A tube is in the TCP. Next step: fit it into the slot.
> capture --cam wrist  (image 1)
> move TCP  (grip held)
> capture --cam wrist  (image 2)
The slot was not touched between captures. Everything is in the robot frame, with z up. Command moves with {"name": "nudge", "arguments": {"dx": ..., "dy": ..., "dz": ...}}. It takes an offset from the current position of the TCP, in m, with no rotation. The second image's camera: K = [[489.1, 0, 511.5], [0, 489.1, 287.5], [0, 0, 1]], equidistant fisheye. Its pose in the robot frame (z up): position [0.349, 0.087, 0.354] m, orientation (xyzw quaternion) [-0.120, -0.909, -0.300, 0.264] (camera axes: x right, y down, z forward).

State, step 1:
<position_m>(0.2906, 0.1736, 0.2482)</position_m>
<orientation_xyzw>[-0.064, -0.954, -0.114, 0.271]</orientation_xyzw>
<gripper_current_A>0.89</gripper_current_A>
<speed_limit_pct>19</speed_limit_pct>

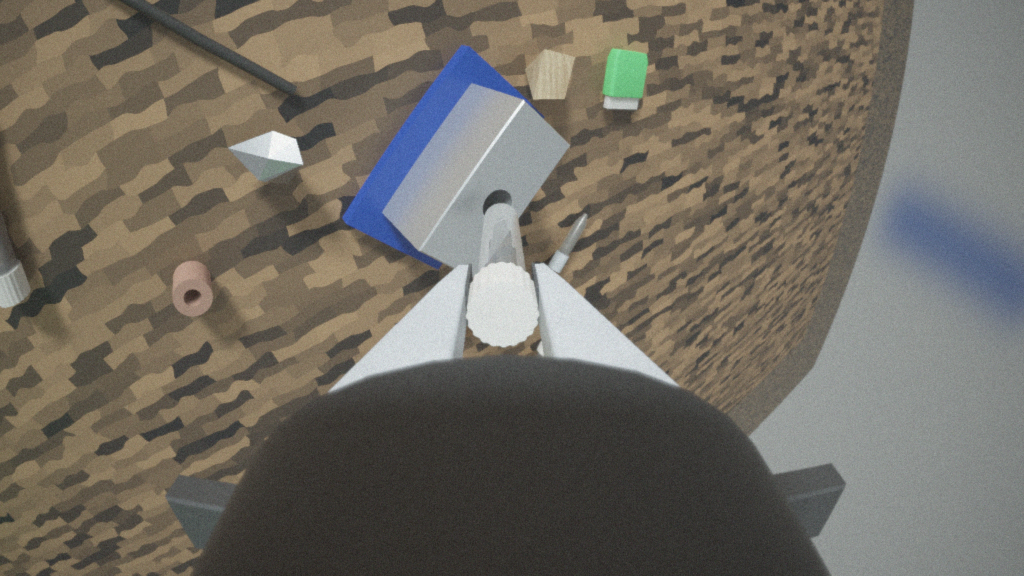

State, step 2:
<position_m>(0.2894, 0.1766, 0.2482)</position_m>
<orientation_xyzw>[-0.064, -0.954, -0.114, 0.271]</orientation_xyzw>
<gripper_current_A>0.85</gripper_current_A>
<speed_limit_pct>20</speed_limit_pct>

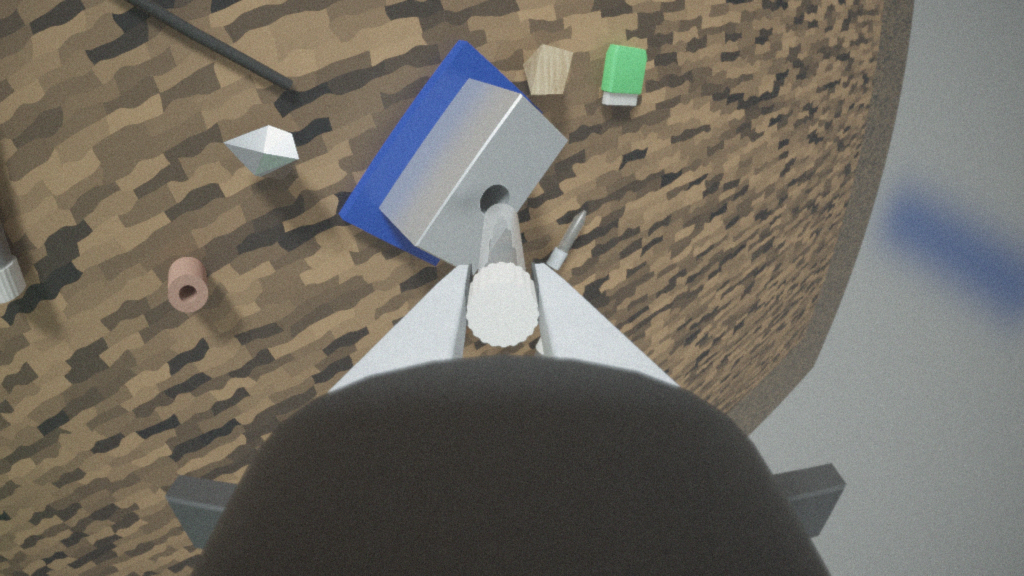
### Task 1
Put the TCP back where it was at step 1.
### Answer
{"name": "nudge", "arguments": {"dx": 0.0012, "dy": -0.0030, "dz": 0.0000}}
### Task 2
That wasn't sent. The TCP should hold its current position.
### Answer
{"name": "nudge", "arguments": {"dx": 0.0000, "dy": 0.0000, "dz": 0.0000}}
